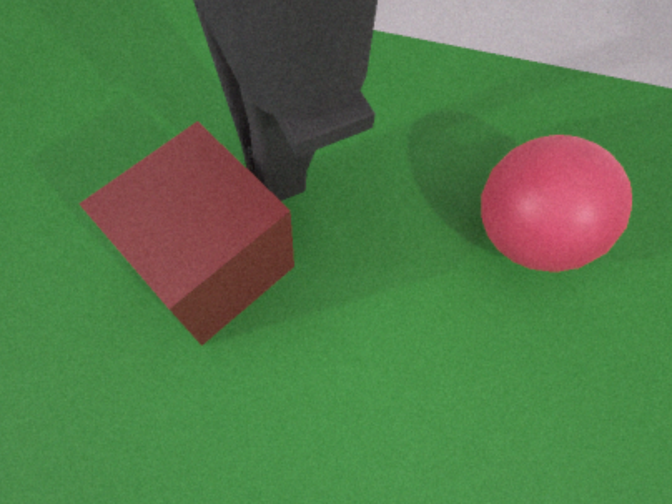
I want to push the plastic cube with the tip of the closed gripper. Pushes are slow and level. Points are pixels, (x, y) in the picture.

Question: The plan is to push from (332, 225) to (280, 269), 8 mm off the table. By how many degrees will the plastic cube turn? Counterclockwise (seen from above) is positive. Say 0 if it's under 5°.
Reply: -19
